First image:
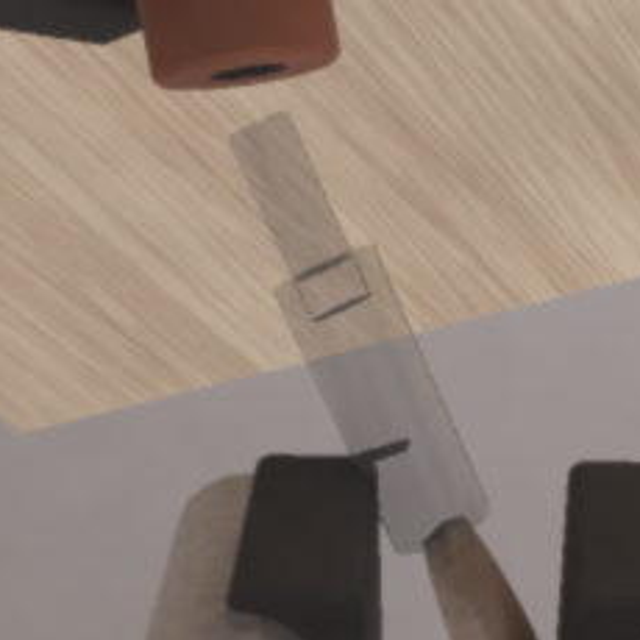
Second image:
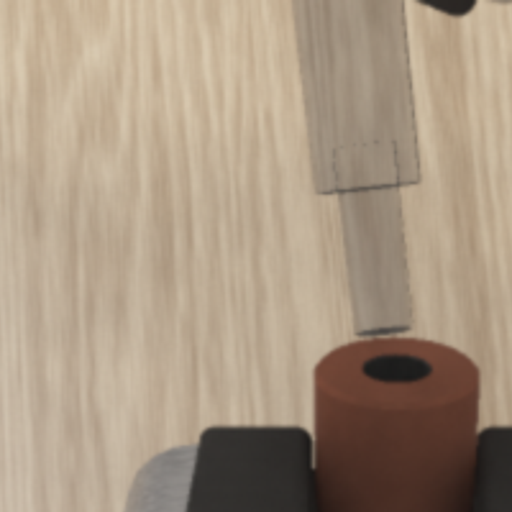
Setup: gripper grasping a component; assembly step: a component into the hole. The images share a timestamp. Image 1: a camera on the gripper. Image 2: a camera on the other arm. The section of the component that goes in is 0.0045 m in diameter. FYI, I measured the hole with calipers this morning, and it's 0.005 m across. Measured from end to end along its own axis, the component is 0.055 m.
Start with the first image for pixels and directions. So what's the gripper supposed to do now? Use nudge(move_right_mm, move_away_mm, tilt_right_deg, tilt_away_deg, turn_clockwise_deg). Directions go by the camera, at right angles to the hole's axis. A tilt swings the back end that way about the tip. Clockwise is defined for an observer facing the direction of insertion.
nudge(0.0, 1.4, -16, -6, 0)
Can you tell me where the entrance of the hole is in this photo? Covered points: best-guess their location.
(247, 72)
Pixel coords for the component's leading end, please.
(256, 123)
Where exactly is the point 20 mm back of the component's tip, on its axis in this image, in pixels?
(383, 398)
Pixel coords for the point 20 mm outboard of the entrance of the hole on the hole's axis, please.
(301, 374)
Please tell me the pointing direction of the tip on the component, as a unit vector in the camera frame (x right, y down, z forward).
[-0.40, -0.85, -0.34]
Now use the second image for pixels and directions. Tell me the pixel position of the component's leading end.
(383, 331)
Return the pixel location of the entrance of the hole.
(396, 368)
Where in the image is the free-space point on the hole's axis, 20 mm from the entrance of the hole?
(401, 93)
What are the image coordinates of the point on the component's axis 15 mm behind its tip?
(360, 116)
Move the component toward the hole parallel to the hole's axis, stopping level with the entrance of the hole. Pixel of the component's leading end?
(383, 373)
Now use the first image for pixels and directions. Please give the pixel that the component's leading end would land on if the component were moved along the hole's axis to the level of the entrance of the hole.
(247, 69)
